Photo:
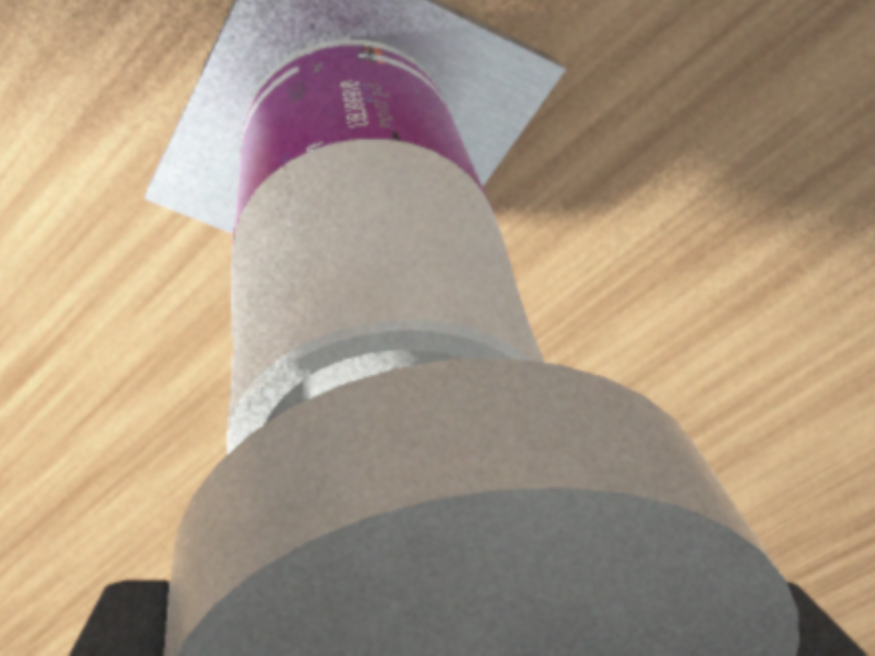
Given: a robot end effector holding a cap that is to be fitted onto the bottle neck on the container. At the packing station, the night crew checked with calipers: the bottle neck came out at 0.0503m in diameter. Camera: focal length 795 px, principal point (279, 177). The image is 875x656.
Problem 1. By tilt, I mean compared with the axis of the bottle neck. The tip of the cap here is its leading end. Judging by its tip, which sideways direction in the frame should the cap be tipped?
Right

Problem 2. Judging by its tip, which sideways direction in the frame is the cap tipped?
Left

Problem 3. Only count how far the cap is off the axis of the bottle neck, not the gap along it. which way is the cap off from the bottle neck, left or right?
right

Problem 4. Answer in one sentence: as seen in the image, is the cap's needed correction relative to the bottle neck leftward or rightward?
Its needed correction is leftward.

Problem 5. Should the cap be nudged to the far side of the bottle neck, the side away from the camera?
Yes

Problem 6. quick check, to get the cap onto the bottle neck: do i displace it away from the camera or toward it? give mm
away from the camera, 18.5 mm

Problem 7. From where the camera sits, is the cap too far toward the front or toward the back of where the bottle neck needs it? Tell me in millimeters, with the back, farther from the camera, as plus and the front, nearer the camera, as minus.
-18.5 mm
